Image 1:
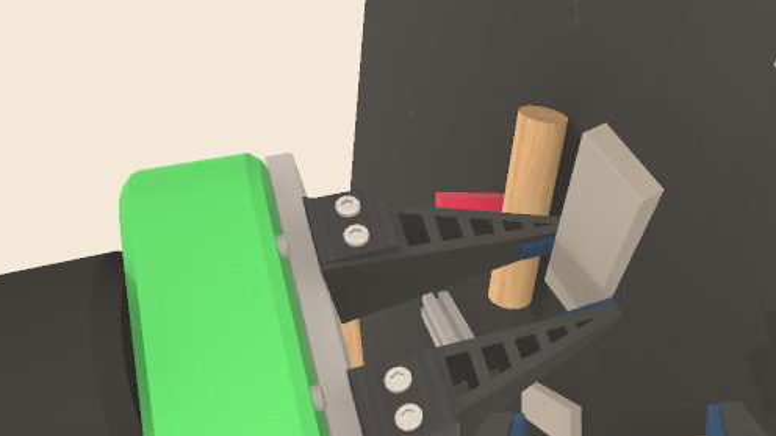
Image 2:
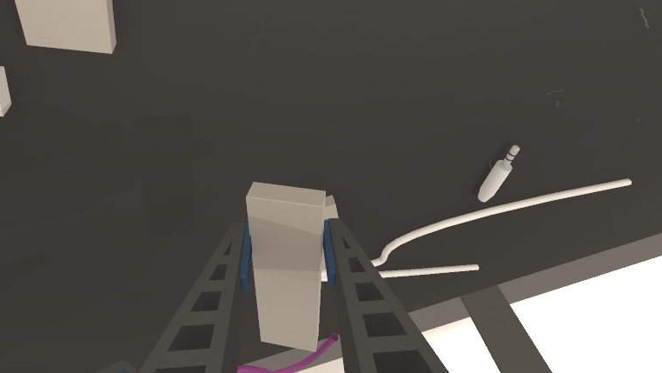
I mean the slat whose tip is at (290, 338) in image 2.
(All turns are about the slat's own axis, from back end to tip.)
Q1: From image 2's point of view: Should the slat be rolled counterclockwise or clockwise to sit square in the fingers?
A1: Counterclockwise
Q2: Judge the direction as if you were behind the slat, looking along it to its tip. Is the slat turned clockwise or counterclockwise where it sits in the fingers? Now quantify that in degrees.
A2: Clockwise, 14 degrees
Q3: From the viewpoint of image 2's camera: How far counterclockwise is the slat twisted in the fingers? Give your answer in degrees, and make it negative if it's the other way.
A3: -14
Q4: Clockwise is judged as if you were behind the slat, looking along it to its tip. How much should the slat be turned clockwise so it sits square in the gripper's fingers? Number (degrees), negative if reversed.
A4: -14
